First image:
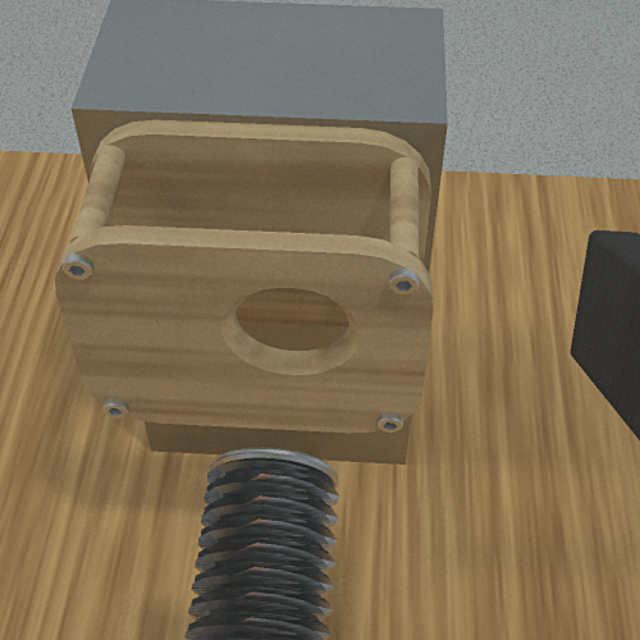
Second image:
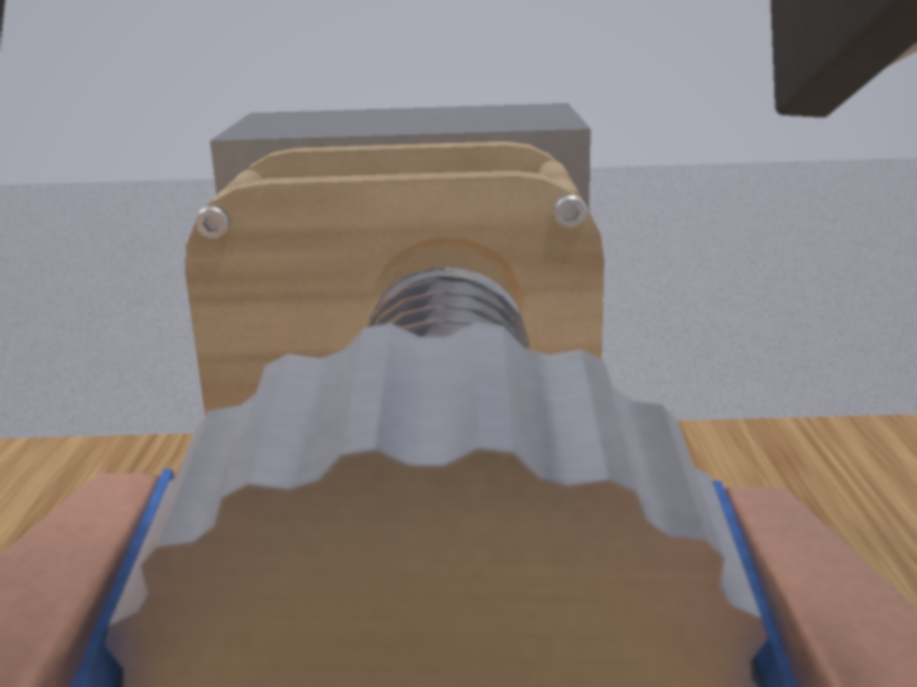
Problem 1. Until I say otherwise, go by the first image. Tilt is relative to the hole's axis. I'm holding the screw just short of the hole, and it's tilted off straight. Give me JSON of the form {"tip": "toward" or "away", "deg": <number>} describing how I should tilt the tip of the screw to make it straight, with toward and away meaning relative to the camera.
{"tip": "away", "deg": 9}

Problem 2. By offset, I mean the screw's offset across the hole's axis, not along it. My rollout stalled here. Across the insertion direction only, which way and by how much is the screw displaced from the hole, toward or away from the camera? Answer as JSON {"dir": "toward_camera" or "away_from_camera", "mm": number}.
{"dir": "toward_camera", "mm": 8.4}

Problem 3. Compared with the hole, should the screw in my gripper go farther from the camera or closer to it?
It should go farther from the camera.

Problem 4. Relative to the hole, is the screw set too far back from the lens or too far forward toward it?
Too far forward toward the lens, 8.4 mm.
